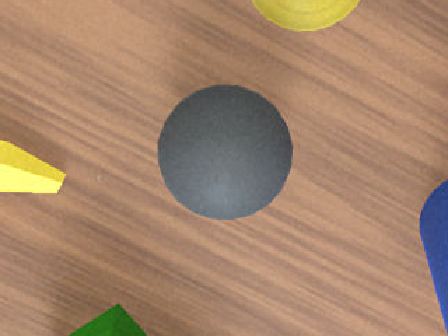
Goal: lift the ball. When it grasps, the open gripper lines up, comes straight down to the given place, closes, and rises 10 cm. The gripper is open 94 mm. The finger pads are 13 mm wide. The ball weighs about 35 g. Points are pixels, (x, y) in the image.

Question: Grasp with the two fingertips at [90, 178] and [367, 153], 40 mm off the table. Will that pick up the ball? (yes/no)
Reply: no
